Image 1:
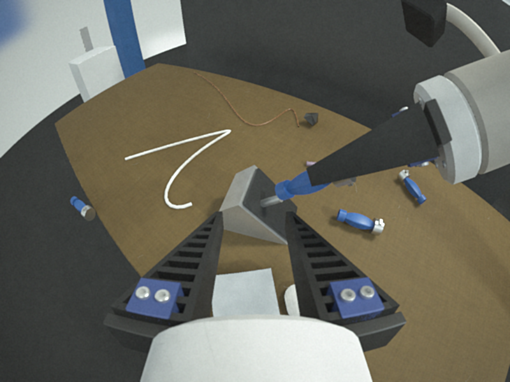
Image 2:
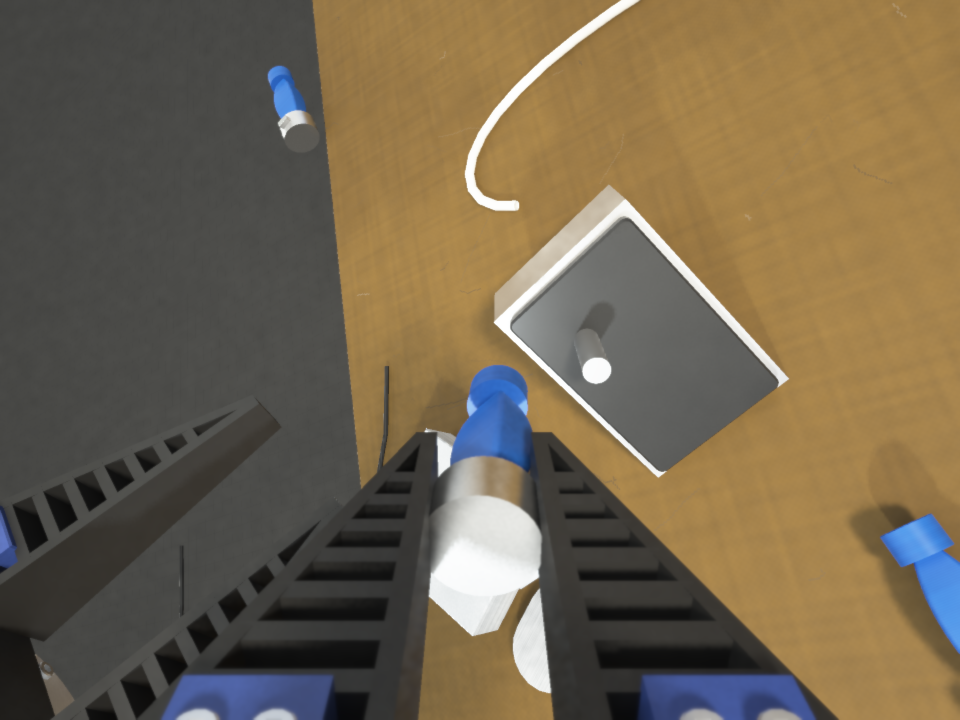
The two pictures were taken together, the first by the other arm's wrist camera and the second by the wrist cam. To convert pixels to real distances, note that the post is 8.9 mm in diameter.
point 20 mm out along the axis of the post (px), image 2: (606, 399)
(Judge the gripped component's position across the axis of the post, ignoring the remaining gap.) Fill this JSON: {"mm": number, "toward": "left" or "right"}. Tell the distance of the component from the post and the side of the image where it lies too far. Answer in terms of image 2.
{"mm": 30, "toward": "left"}
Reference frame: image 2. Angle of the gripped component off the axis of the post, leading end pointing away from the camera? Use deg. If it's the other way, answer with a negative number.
+1.0
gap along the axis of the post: 24 mm
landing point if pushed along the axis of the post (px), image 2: (498, 357)
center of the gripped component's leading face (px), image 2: (498, 390)
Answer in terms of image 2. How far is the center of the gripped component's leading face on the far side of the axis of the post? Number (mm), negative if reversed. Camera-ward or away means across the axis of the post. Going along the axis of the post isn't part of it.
-10
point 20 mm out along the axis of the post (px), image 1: (296, 193)
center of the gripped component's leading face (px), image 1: (281, 191)
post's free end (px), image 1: (280, 198)
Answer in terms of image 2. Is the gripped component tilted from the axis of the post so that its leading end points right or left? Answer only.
right
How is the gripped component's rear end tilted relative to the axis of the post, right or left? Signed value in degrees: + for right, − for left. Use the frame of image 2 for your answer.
-2.6
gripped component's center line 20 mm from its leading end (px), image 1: (298, 185)
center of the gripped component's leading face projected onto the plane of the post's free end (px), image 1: (261, 198)
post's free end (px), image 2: (596, 370)
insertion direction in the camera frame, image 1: [-0.70, 0.27, 0.66]
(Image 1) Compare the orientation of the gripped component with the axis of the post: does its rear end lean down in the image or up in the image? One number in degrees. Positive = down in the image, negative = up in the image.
-0.6
